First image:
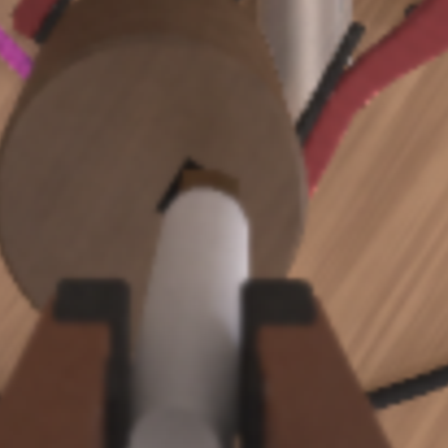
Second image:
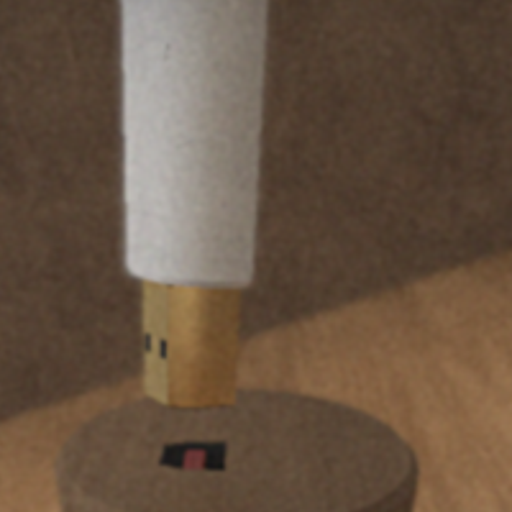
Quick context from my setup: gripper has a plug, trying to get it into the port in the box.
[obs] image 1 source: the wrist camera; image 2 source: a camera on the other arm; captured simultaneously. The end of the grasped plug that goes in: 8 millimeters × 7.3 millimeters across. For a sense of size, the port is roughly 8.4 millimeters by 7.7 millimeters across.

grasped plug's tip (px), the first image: (212, 199)
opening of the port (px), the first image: (194, 198)
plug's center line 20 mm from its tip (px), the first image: (200, 285)
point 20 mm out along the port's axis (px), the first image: (197, 268)
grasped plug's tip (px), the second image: (186, 399)
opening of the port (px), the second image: (193, 455)
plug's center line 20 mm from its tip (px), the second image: (190, 188)
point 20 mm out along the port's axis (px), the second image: (186, 274)
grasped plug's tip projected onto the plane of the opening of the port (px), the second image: (190, 468)
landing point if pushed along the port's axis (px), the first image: (210, 174)
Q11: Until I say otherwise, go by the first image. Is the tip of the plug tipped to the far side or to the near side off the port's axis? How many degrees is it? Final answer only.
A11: 3 deg to the near side
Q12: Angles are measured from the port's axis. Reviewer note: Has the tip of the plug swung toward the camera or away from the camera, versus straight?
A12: The tip has swung 3° toward the camera.
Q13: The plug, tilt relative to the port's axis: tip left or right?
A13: right
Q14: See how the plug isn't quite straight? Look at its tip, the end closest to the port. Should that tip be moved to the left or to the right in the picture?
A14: Left
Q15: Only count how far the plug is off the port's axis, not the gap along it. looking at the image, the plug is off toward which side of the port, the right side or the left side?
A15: the right side
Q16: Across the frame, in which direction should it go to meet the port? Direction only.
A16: left
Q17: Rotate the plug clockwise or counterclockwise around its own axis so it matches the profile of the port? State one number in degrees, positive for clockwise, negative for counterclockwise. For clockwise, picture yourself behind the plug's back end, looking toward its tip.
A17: +32
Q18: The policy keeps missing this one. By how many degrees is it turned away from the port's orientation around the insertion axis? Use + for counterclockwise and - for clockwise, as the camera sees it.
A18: 32°
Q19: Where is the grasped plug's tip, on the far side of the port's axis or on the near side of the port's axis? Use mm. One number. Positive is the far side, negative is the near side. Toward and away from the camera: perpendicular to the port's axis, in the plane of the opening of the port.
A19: -3.0
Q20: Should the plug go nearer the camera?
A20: No
